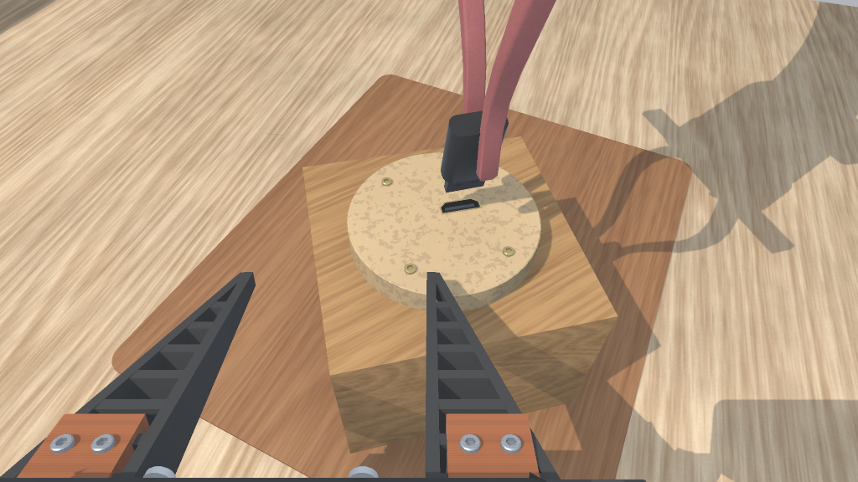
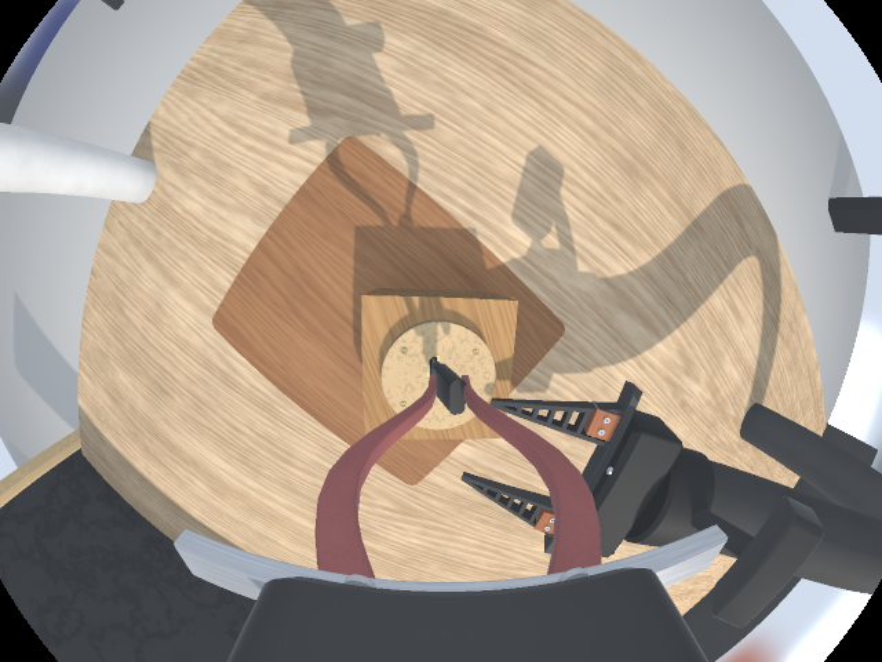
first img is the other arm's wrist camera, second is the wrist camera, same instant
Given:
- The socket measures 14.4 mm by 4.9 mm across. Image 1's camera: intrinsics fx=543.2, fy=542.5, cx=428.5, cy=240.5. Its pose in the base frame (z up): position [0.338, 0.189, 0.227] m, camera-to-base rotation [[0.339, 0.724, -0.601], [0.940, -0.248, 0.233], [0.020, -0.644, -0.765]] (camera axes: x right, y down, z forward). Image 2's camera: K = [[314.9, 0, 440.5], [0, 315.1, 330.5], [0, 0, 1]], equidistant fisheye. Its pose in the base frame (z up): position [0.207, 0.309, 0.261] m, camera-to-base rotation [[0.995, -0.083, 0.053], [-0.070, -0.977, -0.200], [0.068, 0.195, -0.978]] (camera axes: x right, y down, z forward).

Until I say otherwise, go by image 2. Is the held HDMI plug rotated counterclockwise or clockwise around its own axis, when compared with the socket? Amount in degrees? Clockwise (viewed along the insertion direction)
counterclockwise, 1 degree
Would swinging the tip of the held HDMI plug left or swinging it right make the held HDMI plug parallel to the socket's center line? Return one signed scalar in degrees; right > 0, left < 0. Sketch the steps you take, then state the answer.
Tip at (434, 373)
30 mm back along its center line: (453, 393)
If it were straight, that would be at (437, 393)
The difference has a component of 16.0 px right
At about 2.07 px/mm, that's 16.0 / 2.07 = 7.7 mm
Its back end leans asin(7.7 / 30) = 15° that way, so its tip points left
So: 15
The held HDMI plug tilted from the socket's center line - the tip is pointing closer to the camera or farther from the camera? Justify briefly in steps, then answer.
Tip at (434, 373)
30 mm back along its center line: (453, 393)
If it were straight, that would be at (437, 393)
The difference has a component of 2.8 px farther from the camera
At about 1.9 px/mm, that's 2.8 / 1.9 = 1.5 mm
Its back end leans asin(1.5 / 30) = 3° that way, so its tip points closer to the camera
So: closer
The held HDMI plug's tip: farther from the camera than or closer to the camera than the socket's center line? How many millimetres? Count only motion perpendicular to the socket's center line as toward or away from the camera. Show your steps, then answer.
Image 2: tip at (434, 373), socket at (433, 368)
Image 1: tip at (463, 184), socket at (459, 205)
Let g be the gap along the axis, d the offset away from image 2's camera, and s the offset to the right in image 2
s ≈ 0.2 mm
In image 2 it looks 3.1 mm out along the axis: 0.31 g + 0.95 d = 3.1
In image 1 it looks 7.6 mm out along the axis: 0.7 g - 0.35 d - 0.63 s = 7.6
Solving: g = 10.9 mm, d = -0.3 mm
So: closer, 0.3 mm
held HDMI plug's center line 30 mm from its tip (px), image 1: (476, 133)
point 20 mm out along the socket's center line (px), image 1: (463, 165)
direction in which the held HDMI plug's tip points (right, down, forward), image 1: [-0.08, 0.43, 0.90]
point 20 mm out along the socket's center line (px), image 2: (435, 379)
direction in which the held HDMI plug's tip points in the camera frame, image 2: [-0.33, -0.20, 0.92]
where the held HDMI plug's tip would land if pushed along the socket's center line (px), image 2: (433, 367)
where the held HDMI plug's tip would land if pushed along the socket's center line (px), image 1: (461, 205)
